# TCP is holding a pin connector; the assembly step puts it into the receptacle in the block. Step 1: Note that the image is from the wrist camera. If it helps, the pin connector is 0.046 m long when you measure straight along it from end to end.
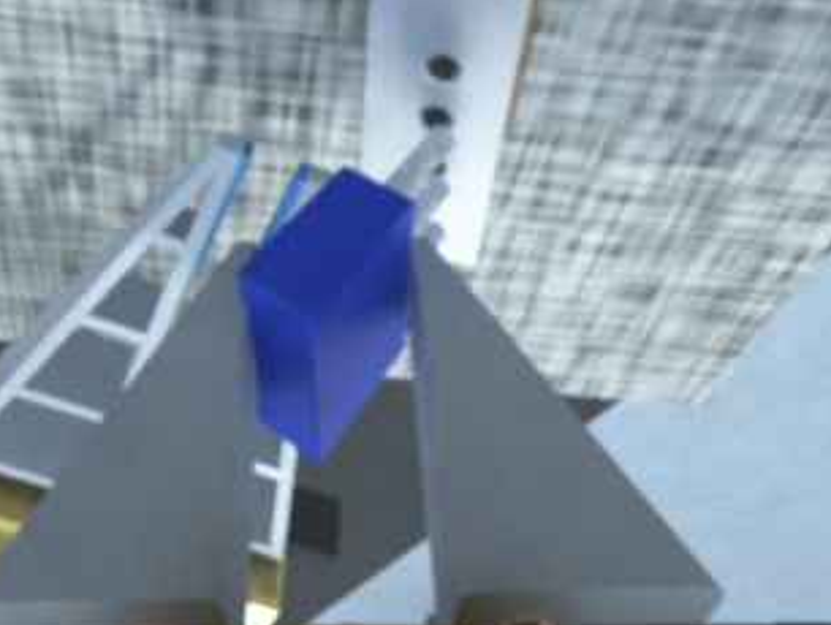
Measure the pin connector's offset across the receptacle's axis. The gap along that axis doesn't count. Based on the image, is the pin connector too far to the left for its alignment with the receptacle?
No
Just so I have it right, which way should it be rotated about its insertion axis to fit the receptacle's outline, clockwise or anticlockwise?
Clockwise
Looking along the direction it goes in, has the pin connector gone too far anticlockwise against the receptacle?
Yes
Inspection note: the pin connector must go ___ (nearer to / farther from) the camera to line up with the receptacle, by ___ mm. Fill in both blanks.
Nearer to, 8.2 mm
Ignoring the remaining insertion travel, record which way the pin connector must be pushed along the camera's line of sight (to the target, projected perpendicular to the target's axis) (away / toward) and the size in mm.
Toward, 8.2 mm
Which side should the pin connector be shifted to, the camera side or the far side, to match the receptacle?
The camera side, 8.2 mm.
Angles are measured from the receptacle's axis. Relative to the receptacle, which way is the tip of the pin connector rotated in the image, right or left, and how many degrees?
Right, 20 degrees
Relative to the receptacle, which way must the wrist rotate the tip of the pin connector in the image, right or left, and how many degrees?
Left, 20 degrees
